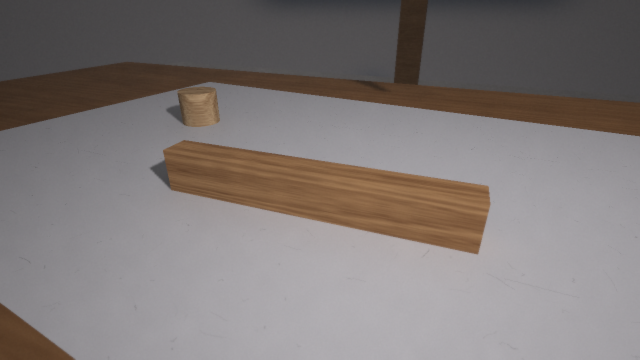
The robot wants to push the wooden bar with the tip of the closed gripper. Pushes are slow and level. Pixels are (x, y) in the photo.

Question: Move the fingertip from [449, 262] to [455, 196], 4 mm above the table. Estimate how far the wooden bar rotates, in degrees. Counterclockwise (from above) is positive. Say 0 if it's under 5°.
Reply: 25
